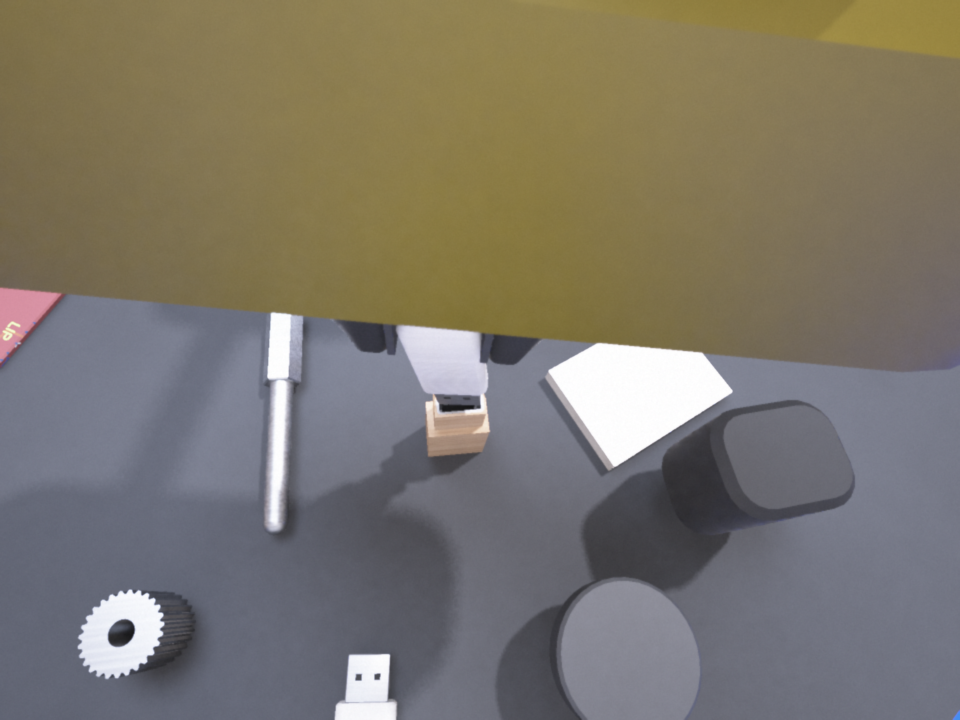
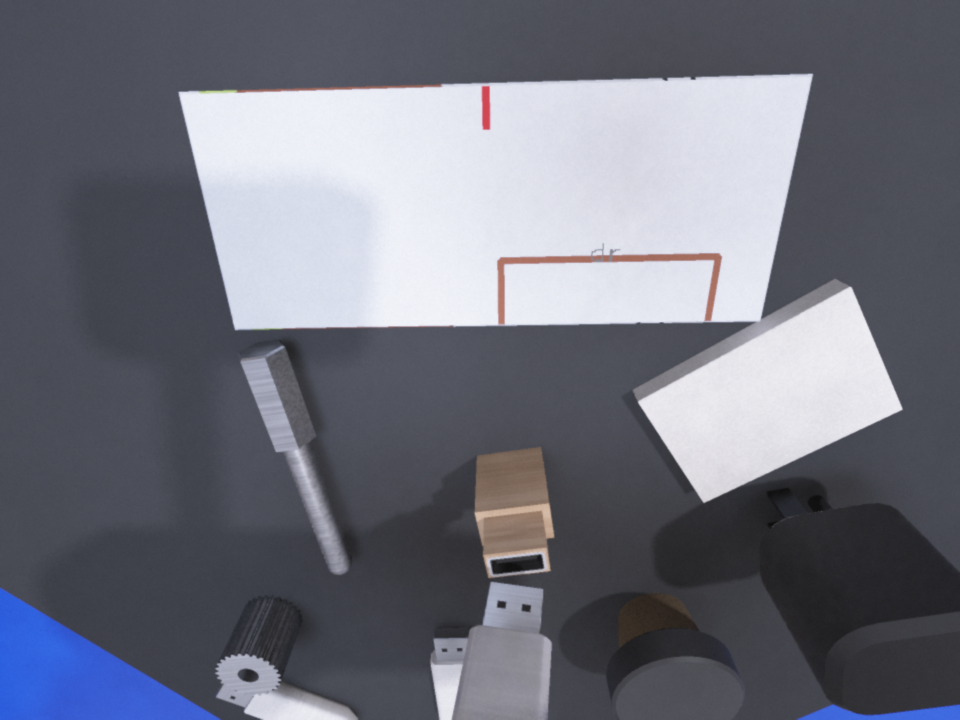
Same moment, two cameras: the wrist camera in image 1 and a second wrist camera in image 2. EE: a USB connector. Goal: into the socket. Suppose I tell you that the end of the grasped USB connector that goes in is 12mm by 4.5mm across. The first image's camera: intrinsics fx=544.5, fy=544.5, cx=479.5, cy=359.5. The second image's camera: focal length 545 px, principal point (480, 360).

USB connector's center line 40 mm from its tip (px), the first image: (441, 336)
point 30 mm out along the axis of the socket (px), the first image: (467, 361)
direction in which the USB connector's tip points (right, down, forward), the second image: [0.17, -0.46, 0.87]

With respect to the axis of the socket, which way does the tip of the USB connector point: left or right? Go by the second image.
right

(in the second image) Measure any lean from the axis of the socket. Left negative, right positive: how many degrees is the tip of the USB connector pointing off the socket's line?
9°
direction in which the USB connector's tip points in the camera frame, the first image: [0.06, 0.39, 0.92]

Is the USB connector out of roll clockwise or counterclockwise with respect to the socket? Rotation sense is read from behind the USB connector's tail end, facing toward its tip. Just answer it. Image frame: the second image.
clockwise

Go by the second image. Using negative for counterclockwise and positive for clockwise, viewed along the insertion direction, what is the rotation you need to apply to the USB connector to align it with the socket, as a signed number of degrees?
-10°
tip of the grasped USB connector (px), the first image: (459, 397)
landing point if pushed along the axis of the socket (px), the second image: (515, 566)

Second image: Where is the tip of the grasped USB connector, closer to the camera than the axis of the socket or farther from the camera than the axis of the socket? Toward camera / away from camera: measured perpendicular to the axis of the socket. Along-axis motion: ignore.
farther
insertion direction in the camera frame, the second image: [0.02, -0.44, 0.90]
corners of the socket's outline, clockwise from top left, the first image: (437, 396), (479, 393), (481, 409), (439, 412)
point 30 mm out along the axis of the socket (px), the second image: (524, 689)
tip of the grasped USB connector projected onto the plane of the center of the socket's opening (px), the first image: (458, 405)
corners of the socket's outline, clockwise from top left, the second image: (489, 559), (541, 553), (544, 568), (492, 574)

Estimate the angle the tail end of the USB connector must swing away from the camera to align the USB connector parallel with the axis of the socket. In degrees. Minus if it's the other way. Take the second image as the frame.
-1

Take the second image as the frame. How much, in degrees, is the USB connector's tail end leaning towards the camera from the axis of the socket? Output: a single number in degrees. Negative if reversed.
-1
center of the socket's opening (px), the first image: (459, 403)
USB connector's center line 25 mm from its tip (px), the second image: (501, 703)
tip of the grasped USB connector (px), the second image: (516, 591)
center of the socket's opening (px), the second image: (517, 564)

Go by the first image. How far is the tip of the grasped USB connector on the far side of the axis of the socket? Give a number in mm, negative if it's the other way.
-0.8

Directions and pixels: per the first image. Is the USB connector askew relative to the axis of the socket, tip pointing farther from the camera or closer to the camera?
farther

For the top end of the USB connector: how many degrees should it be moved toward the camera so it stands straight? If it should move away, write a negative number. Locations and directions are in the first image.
-3°
